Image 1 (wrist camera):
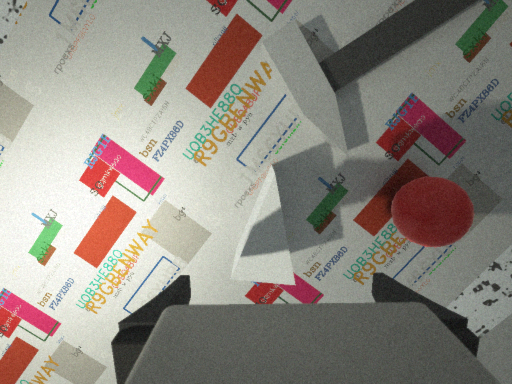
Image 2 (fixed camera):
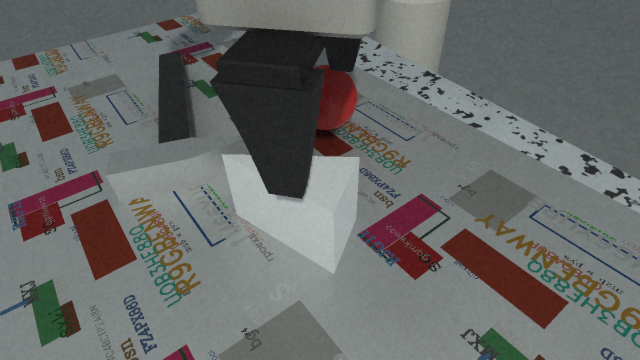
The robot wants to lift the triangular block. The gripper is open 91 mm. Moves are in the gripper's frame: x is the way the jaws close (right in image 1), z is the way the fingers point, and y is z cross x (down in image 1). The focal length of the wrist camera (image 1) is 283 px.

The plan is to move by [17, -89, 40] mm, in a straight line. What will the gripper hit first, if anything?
Nothing

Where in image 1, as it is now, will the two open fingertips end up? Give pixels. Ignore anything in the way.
[225, 107] and [385, 104]

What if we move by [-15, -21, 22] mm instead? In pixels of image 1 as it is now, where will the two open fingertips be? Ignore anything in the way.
[170, 231] and [332, 229]

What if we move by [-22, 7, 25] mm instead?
[165, 273] and [318, 271]

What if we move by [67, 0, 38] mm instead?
[310, 252] and [455, 250]
